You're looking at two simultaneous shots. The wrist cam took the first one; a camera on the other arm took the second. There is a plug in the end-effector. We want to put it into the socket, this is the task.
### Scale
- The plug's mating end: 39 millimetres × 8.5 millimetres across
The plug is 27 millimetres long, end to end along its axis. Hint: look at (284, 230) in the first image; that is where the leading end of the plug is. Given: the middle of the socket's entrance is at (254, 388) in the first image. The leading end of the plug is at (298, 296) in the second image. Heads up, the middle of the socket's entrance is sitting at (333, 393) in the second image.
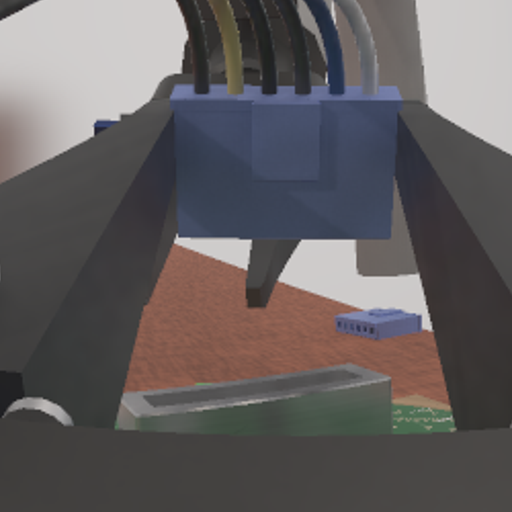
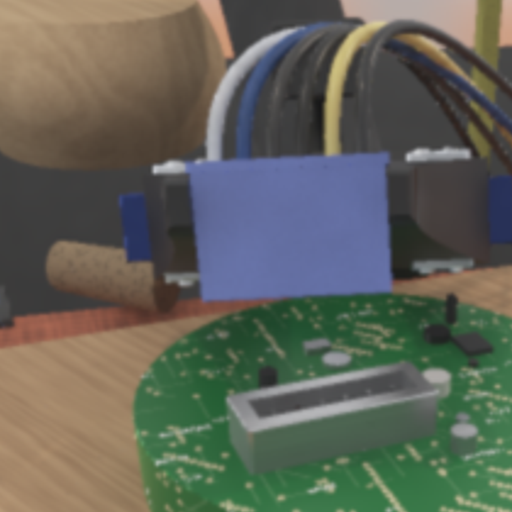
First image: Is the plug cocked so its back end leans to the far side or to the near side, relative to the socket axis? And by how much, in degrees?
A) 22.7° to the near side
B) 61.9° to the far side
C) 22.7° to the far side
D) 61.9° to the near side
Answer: A
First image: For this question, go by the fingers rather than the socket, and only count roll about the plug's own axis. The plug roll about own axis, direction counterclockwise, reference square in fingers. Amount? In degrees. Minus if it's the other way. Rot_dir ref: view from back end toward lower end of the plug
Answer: 0.0
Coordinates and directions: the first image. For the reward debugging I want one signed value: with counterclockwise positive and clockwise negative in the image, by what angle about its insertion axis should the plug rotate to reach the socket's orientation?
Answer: 23.3°
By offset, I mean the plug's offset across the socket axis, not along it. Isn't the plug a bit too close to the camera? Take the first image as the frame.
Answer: No
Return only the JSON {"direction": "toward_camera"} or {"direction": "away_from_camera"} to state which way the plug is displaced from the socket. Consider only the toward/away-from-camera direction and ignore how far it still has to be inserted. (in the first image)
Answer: {"direction": "away_from_camera"}
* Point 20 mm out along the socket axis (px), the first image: (248, 280)
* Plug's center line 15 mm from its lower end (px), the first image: (285, 156)
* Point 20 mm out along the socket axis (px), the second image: (332, 314)
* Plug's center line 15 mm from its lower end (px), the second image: (293, 221)
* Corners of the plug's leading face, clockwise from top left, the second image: (202, 302), (209, 300), (391, 291), (391, 292)
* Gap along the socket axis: 2.82 cm
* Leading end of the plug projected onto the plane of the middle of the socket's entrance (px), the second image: (302, 412)
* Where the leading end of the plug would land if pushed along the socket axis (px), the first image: (292, 375)
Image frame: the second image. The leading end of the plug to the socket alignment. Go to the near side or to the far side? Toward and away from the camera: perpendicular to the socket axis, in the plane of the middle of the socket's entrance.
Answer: Far side
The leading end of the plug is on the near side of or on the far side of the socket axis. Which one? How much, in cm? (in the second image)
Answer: 0.85 cm to the near side
